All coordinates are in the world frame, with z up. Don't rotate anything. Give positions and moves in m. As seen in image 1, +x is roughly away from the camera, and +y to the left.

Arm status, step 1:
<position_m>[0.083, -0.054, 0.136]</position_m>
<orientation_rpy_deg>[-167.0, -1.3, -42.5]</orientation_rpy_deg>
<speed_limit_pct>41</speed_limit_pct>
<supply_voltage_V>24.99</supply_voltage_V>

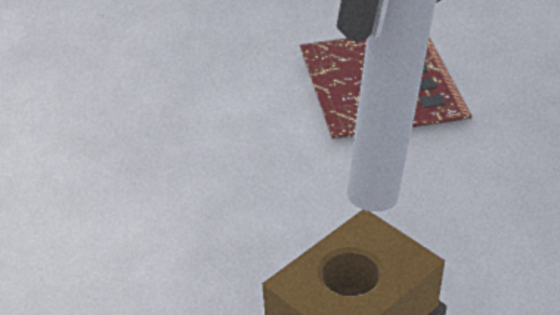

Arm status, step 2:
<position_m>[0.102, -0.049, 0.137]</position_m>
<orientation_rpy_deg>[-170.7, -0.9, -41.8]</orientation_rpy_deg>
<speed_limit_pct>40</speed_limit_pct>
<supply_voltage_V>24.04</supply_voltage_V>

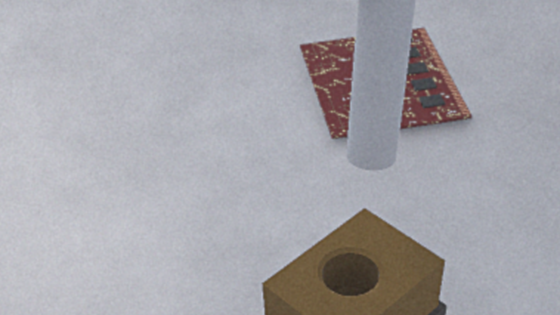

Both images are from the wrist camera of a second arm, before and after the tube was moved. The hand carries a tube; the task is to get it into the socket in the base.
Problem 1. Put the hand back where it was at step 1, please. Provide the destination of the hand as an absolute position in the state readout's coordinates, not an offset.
[0.083, -0.054, 0.136]

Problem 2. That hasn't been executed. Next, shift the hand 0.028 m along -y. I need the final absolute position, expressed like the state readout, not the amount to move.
[0.102, -0.077, 0.137]
